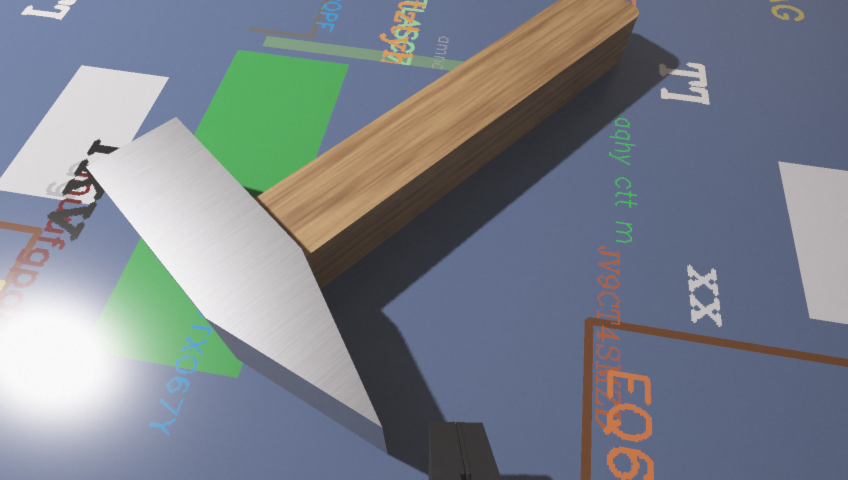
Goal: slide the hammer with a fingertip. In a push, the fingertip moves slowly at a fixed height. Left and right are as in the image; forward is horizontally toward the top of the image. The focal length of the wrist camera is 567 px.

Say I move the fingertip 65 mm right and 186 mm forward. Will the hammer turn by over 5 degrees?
Yes.

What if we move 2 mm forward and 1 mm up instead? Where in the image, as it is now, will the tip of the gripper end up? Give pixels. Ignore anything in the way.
(455, 454)

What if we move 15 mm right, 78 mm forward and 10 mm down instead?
(491, 228)
